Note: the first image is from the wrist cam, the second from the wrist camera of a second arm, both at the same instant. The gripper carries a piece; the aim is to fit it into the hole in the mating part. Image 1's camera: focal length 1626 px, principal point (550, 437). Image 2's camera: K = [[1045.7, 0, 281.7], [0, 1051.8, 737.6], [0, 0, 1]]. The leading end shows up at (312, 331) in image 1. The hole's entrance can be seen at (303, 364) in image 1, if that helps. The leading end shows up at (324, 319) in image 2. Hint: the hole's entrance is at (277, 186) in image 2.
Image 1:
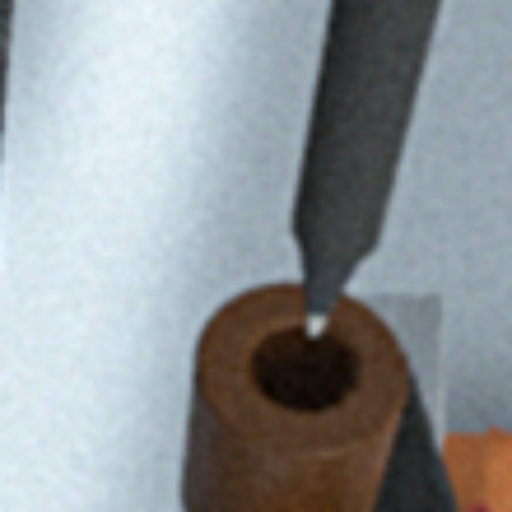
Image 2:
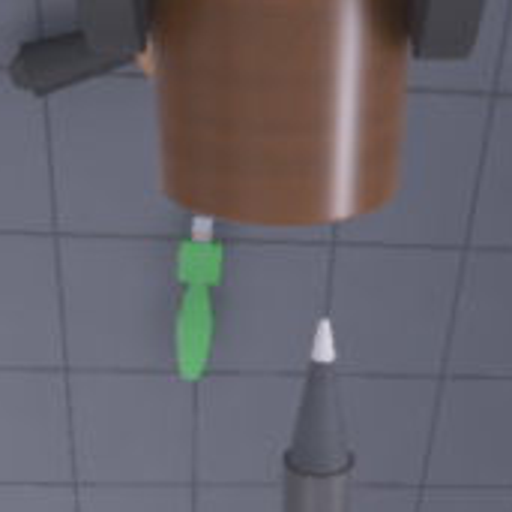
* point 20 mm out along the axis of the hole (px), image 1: (327, 247)
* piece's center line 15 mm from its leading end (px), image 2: (319, 448)
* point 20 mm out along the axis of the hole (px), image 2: (274, 382)
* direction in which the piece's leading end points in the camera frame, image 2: [0.01, -0.72, -0.69]
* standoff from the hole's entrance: 13.0 mm
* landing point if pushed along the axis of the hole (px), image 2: (330, 186)
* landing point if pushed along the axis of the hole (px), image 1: (297, 403)
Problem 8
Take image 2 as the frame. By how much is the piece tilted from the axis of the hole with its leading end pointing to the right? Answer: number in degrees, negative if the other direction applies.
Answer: -0.4
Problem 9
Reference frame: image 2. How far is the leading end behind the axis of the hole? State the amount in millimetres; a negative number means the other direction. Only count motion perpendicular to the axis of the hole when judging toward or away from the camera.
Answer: 0.3
